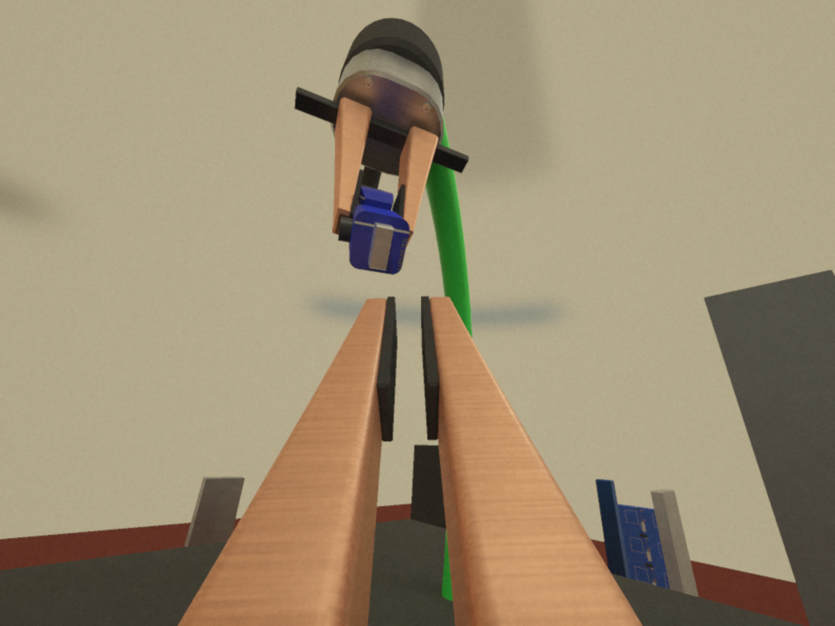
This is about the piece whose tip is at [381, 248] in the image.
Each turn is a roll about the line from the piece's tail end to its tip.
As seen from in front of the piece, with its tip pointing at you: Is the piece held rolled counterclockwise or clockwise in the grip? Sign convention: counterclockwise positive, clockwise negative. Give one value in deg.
+6

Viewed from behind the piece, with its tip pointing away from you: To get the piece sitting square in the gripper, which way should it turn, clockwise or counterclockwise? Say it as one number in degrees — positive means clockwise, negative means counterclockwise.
-6

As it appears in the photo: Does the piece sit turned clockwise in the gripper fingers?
No
